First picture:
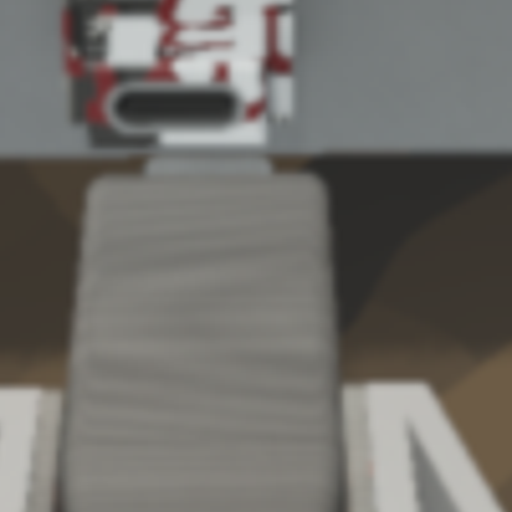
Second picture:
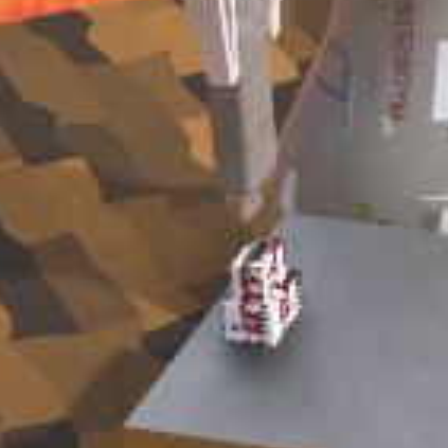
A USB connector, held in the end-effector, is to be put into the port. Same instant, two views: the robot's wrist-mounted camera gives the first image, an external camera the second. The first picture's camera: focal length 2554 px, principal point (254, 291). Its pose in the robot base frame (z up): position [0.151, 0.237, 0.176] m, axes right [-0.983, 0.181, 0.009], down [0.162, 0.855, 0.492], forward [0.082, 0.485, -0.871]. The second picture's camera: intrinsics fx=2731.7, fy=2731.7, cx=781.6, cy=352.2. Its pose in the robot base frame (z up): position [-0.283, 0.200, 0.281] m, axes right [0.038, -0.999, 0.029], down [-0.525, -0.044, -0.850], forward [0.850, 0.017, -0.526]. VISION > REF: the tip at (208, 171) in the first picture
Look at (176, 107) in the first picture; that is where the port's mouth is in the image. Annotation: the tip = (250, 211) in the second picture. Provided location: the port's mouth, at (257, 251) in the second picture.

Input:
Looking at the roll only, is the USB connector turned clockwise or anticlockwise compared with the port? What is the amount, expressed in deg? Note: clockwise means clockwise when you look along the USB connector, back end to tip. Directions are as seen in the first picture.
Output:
0°
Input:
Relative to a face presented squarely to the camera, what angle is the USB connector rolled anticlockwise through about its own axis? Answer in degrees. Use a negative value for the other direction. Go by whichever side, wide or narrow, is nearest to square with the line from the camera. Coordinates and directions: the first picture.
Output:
2
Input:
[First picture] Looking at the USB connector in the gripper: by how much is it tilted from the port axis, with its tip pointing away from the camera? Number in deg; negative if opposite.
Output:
0
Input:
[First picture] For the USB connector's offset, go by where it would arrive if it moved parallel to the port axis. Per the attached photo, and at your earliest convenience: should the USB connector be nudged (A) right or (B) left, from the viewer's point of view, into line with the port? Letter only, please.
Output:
B
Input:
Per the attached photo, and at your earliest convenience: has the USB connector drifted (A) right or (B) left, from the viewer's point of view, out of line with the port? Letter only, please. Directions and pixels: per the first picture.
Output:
A
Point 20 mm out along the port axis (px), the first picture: (170, 248)
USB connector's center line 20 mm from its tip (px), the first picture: (206, 328)
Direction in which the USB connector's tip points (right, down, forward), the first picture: [-0.01, -0.49, 0.87]
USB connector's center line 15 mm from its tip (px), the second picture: (244, 140)
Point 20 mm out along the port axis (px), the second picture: (250, 158)
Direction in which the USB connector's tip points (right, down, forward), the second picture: [-0.03, 0.85, 0.53]
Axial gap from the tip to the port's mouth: 9.8 mm
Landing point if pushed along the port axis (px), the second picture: (253, 256)
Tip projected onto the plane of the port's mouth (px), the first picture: (209, 106)
